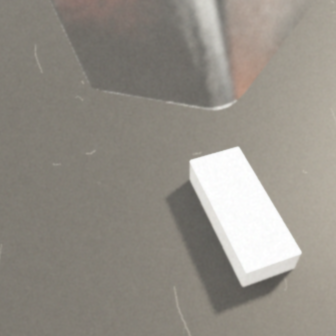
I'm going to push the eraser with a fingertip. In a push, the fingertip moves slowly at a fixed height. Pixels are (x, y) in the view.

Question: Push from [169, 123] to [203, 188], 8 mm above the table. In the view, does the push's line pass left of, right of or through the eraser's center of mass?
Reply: Left of it

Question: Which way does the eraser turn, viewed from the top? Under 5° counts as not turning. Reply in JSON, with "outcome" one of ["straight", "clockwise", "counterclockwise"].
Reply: {"outcome": "counterclockwise"}
